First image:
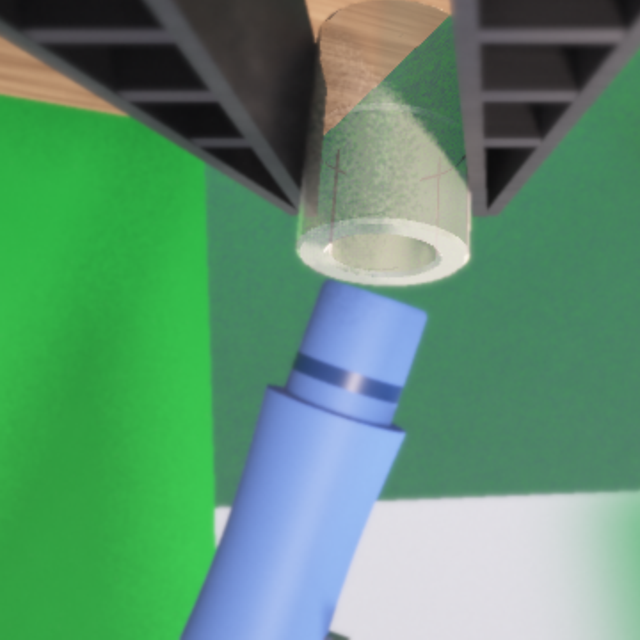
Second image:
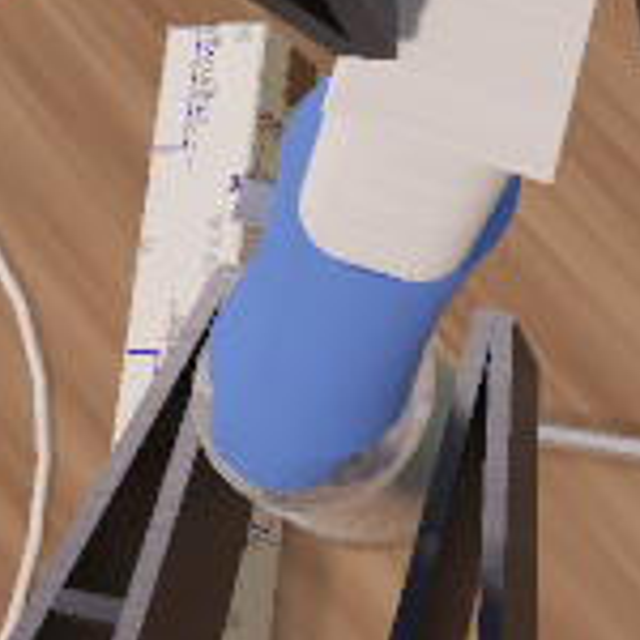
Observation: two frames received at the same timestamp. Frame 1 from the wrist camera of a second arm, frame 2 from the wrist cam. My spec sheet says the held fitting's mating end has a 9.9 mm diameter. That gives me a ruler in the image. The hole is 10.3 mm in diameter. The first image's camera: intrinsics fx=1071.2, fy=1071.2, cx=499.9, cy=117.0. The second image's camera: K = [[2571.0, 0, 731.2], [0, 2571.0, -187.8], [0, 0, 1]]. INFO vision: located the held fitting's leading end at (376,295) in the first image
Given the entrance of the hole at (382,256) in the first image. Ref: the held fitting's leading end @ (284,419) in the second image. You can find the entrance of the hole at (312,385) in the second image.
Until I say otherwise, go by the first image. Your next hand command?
Swing the held fitting's tail end 16 deg to the right and 19 deg toward the viewer, pivoting on its leading end. Shift the held fitting 3.0 mm away from the viewer. Then slide it straight in.
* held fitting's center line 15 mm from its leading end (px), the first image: (317,461)
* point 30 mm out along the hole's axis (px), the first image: (362,604)
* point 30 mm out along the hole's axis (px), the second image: (198,292)
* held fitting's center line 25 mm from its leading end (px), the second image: (358,260)
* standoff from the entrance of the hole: 4.9 mm
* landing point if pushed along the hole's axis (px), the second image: (300,431)
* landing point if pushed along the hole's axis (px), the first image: (379,244)
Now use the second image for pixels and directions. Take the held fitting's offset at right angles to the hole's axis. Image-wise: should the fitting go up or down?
Up
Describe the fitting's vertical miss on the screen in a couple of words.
Too far down
